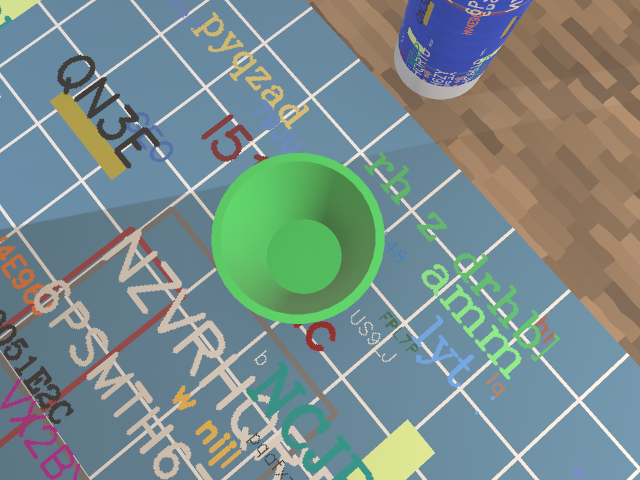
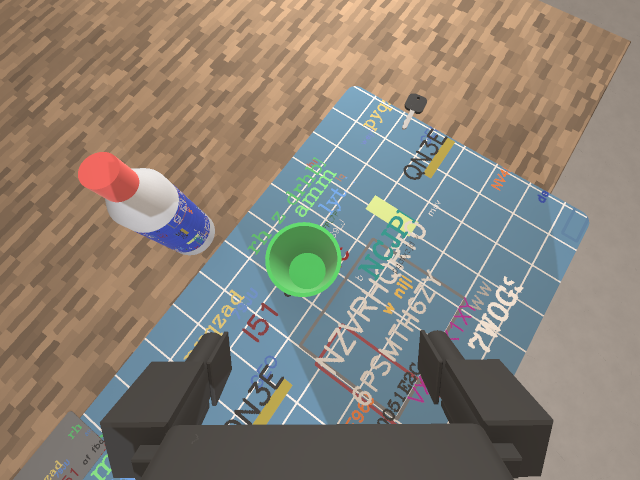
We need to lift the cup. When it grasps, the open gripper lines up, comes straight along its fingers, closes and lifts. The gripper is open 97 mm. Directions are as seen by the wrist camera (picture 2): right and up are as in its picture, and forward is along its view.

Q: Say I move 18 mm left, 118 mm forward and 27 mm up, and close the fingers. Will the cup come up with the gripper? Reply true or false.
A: true
